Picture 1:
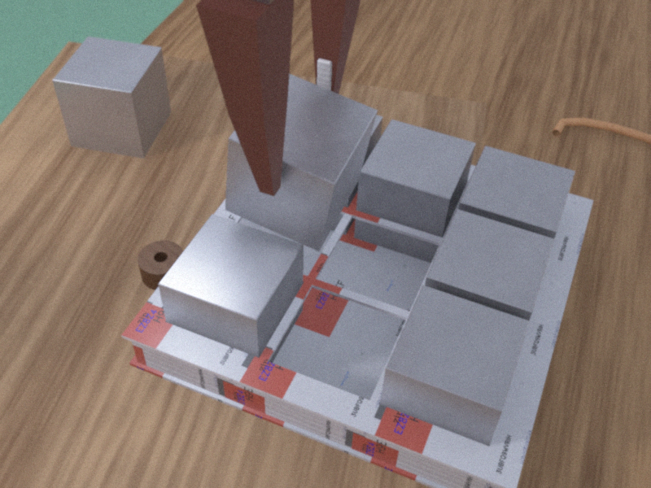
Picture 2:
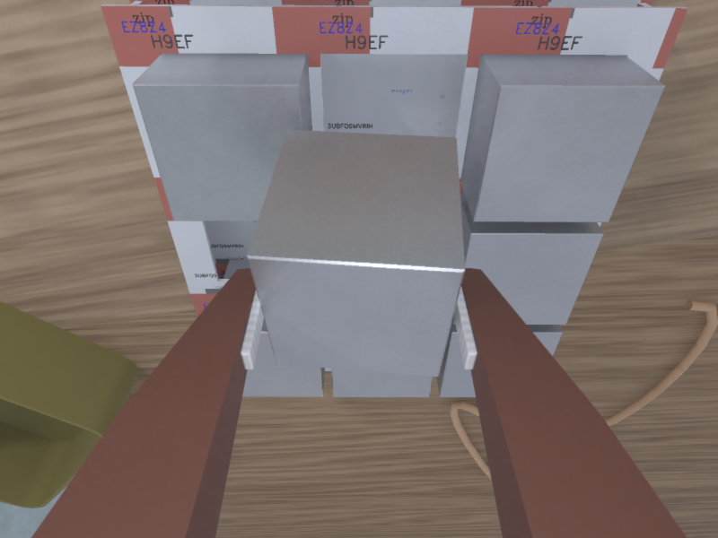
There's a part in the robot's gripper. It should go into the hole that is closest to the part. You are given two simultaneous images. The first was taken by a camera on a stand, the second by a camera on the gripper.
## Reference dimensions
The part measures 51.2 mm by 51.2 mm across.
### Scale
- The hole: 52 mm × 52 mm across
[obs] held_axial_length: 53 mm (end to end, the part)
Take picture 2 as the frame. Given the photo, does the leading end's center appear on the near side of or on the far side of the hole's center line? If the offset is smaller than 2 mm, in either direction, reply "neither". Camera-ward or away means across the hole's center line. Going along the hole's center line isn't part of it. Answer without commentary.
Far side
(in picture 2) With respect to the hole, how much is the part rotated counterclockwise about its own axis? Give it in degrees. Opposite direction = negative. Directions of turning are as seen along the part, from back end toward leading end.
0
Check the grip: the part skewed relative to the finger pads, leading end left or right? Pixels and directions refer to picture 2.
Right
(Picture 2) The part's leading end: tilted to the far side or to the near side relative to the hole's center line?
Near side
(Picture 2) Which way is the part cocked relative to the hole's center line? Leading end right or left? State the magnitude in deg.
6 deg right
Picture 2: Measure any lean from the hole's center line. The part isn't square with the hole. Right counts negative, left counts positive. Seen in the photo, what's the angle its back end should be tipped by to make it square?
-6°
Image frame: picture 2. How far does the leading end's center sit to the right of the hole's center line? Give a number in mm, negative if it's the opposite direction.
-9.3
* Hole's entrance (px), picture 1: (284,228)
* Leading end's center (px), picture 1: (293,195)
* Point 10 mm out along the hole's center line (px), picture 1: (283,216)
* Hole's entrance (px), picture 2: (390,124)
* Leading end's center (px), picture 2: (370,196)
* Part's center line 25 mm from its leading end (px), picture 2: (364,250)
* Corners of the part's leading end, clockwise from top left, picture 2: (287,128), (456,136), (436,251), (303,243)
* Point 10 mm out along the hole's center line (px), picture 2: (392,135)
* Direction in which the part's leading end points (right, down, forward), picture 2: [0.09, -0.76, 0.64]
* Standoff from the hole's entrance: 36.6 mm
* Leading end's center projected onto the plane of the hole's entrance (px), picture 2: (368,147)
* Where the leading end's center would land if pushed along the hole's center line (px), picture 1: (293,244)
